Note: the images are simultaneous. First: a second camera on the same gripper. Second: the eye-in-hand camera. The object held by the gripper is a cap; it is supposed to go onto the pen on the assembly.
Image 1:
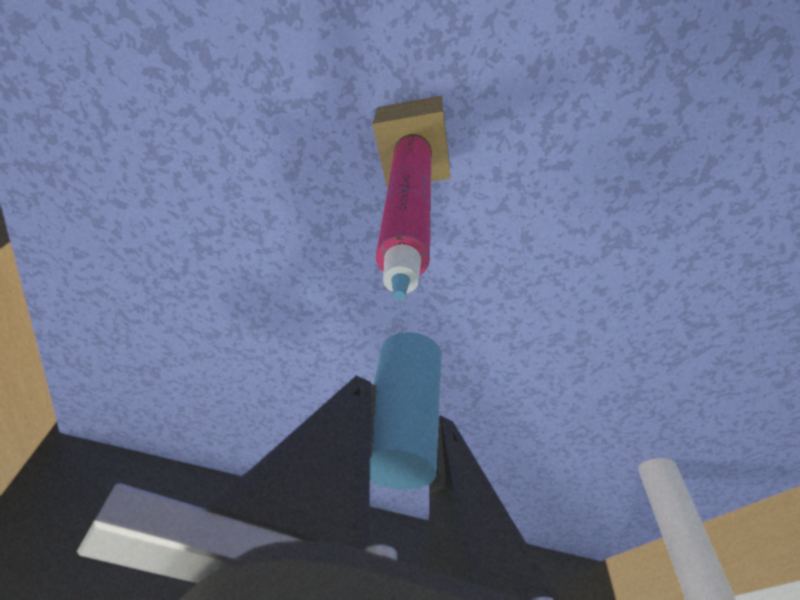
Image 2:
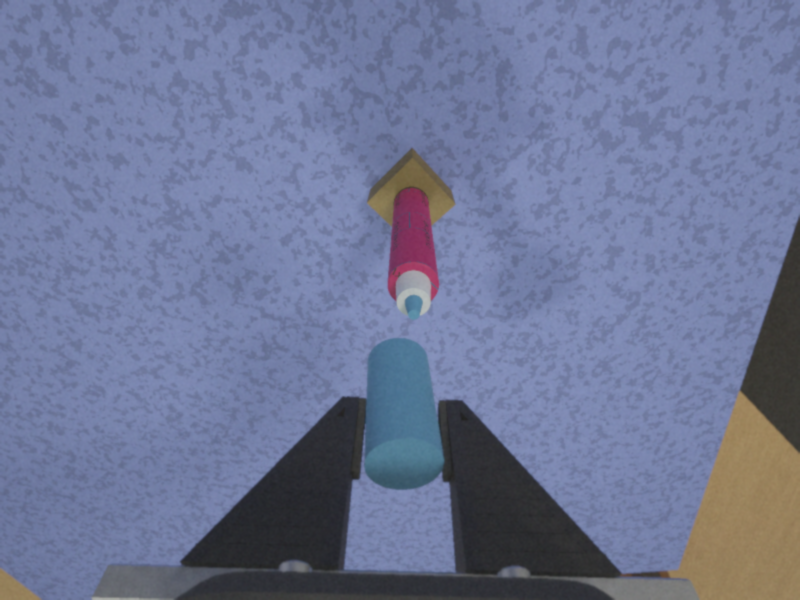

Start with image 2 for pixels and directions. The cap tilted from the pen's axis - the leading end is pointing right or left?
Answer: left
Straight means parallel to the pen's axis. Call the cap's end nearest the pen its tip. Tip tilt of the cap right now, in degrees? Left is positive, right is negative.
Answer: +3°
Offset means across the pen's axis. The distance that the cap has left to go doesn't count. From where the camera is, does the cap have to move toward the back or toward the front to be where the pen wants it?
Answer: front
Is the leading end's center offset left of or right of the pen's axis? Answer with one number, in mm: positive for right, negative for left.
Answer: -5.3
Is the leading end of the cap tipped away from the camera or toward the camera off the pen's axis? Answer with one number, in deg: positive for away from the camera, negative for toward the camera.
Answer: 0
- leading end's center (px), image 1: (411, 353)
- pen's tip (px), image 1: (399, 295)
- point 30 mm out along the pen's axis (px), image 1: (392, 363)
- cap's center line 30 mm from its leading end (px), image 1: (400, 441)
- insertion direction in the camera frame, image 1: [0.06, -0.67, 0.74]
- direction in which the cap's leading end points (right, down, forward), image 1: [0.11, -0.64, 0.76]
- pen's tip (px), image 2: (413, 314)
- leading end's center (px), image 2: (397, 361)
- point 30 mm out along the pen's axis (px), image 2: (415, 371)
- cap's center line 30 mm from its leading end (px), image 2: (402, 439)
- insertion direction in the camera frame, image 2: [0.02, -0.53, 0.85]
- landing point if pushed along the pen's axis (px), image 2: (399, 317)
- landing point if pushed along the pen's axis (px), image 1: (413, 300)
